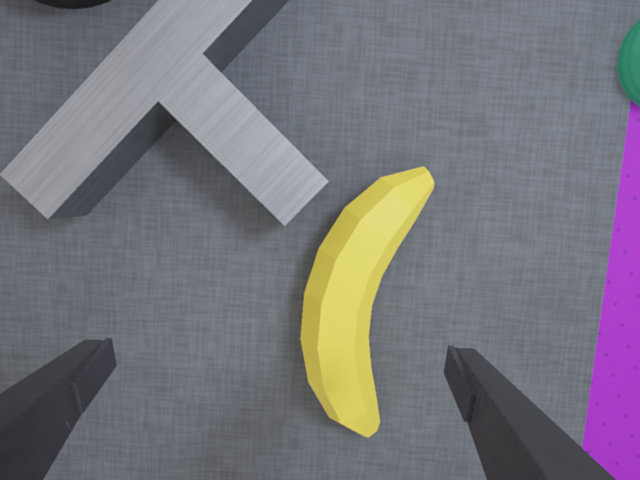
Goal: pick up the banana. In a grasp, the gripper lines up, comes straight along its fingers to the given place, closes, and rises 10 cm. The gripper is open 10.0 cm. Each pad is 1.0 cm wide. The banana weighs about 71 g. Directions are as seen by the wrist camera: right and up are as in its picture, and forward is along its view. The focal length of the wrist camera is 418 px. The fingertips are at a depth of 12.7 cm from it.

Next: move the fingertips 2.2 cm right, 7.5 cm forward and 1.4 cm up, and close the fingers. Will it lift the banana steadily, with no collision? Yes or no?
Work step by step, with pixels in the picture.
Open fingertips: [236, 281] and [443, 285]
Their height above the table: 1.1 cm
Way in: clear.
The fingers overlap it by 2.0 cm from their tips.
Width at the pads: 3.5 cm
Once gripped, the pads press on it about 10° from head-on.
Weight: about 71 g
Center of mass: [352, 301]
The pads can hold that.
Answer: Yes

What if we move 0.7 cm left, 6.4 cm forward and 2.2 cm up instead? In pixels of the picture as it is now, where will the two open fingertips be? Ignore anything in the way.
[169, 266] and [388, 271]

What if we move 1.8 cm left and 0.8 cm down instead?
[55, 379] and [385, 386]
